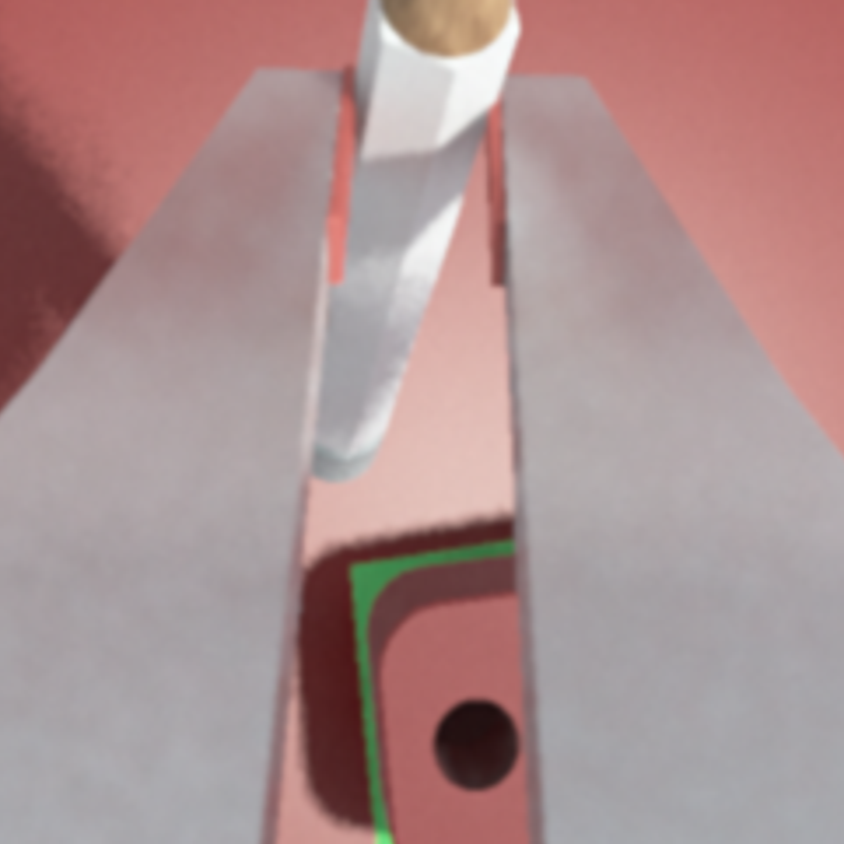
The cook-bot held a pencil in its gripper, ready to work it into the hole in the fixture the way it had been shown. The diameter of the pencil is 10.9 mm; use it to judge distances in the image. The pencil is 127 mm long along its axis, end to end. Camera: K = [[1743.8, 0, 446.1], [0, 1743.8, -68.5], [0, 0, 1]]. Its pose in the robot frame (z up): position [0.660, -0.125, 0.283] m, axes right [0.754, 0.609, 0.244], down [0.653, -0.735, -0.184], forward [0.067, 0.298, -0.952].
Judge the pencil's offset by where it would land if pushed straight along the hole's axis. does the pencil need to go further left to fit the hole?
no
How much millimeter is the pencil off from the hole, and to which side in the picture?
21.6 mm to the left
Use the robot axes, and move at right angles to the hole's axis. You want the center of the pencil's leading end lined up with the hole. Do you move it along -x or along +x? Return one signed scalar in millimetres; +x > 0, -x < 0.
45.2
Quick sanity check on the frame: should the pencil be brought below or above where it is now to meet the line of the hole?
Below
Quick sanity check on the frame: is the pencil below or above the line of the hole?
Above
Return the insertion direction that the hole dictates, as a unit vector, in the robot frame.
[0.10, 0.10, -0.99]
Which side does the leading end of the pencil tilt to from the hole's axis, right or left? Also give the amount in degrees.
left, 1.7°
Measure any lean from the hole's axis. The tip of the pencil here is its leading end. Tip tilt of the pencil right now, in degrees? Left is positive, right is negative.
+1.7°
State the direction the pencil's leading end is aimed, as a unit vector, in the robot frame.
[0.31, -0.21, -0.93]
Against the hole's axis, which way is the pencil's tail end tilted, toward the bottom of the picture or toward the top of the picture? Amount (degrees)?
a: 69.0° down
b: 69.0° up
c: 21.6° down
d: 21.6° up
d
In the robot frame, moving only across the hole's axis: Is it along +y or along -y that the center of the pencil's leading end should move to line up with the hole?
-y
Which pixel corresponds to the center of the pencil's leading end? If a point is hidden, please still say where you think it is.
(335, 440)
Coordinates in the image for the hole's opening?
(476, 744)
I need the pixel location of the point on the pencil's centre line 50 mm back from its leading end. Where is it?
(370, 300)
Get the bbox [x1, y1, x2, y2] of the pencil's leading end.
[299, 405, 371, 477]
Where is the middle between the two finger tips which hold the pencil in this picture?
(420, 96)
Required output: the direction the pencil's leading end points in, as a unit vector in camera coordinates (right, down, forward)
[-0.12, 0.52, 0.84]
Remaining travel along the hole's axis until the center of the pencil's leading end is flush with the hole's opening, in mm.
36.8 mm
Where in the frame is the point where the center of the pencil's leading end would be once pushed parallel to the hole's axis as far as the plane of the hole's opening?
(325, 412)
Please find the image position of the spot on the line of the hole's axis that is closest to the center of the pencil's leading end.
(512, 831)
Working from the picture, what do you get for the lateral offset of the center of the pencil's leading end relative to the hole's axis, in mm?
50.2 mm
